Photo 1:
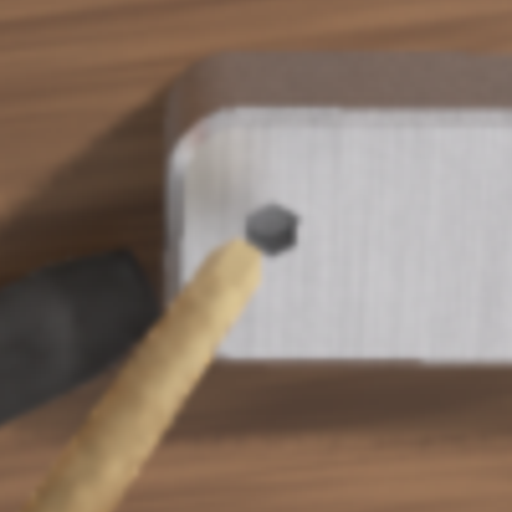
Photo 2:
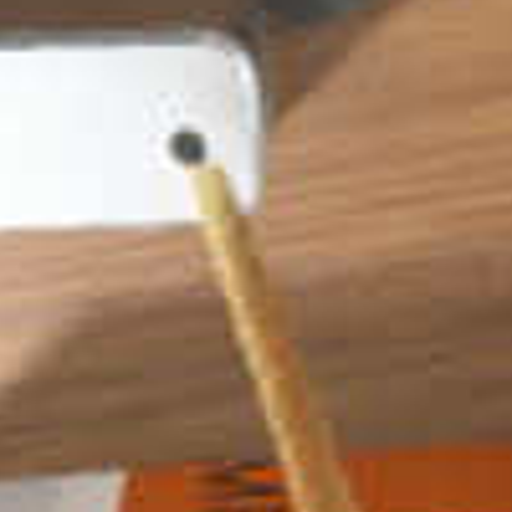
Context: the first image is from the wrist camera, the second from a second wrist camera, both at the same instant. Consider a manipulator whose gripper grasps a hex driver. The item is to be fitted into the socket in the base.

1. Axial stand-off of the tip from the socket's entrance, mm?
9 mm
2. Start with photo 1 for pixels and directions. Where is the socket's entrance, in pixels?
[272, 230]
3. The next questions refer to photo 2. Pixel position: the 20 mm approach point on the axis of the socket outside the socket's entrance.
[170, 232]
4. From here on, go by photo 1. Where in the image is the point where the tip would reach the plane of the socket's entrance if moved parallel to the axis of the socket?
[232, 232]
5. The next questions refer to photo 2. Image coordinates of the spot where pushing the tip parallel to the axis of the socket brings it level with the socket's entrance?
[215, 145]
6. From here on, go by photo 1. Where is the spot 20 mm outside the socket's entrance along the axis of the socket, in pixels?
[286, 308]
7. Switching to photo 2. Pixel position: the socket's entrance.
[188, 147]
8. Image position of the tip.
[209, 179]
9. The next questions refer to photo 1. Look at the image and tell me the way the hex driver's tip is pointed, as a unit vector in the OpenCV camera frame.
[0.25, -0.45, 0.86]
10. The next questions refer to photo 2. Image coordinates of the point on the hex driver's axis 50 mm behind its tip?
[296, 422]
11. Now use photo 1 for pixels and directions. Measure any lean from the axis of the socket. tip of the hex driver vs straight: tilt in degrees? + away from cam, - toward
+3°
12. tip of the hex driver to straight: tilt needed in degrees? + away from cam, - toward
-3°
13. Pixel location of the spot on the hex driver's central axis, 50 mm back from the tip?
[72, 502]
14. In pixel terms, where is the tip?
[236, 264]
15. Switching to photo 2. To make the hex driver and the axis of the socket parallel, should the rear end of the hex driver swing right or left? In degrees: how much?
Left, 13°
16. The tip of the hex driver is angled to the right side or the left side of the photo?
It is angled to the left side.
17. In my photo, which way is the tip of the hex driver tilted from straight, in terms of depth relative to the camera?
Away from the camera
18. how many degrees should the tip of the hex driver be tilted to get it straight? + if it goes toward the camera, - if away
+5°
